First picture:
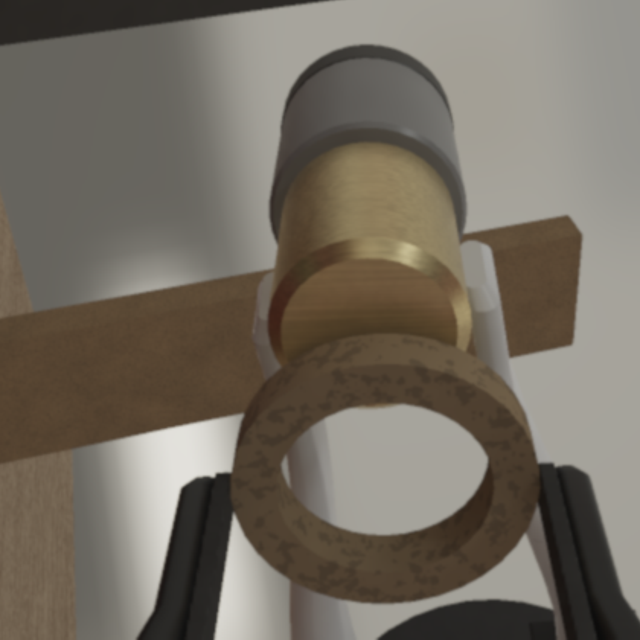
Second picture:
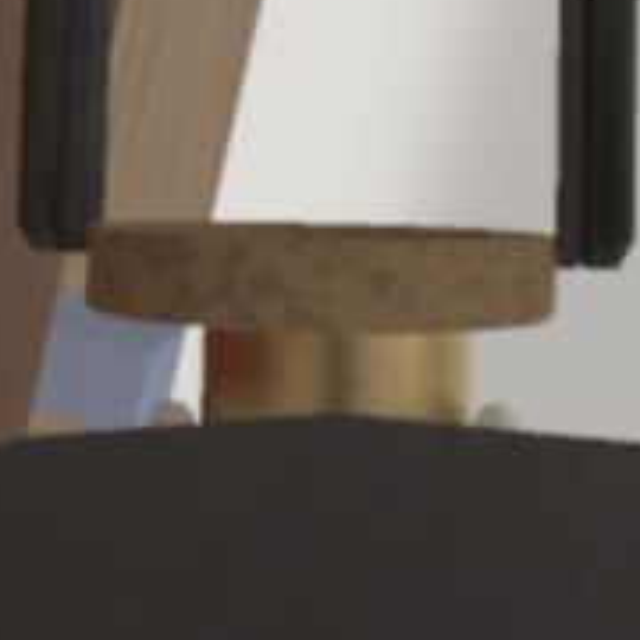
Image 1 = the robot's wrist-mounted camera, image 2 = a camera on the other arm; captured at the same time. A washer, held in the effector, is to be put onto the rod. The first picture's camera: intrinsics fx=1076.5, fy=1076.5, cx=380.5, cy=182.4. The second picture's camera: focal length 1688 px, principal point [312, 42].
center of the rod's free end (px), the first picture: [369, 334]
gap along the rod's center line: 0.2 mm
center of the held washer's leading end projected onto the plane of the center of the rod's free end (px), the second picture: [319, 312]
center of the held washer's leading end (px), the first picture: [384, 456]
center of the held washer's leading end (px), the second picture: [320, 310]
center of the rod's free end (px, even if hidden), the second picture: [338, 295]
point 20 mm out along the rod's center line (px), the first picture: [371, 464]

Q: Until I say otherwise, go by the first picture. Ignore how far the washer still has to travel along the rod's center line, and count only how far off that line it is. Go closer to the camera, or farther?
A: Closer.
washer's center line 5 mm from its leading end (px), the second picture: [321, 238]
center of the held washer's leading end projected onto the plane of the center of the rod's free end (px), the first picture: [384, 455]
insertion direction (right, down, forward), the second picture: [-0.02, 1.00, -0.07]
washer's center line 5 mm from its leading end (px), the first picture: [385, 487]
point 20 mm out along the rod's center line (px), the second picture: [343, 44]
